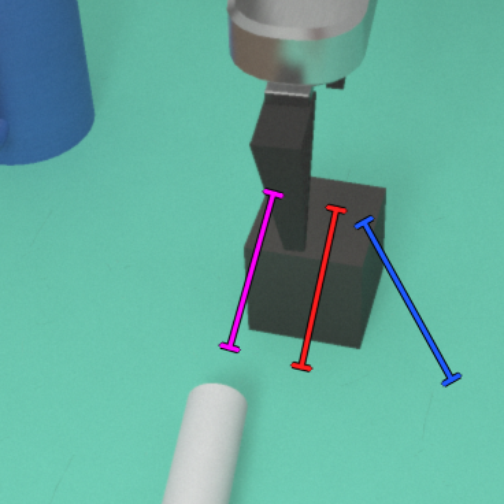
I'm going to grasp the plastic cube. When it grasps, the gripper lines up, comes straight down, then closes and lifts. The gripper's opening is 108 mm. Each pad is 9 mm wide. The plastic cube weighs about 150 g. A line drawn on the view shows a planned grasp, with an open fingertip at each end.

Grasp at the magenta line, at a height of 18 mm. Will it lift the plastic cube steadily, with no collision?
No.
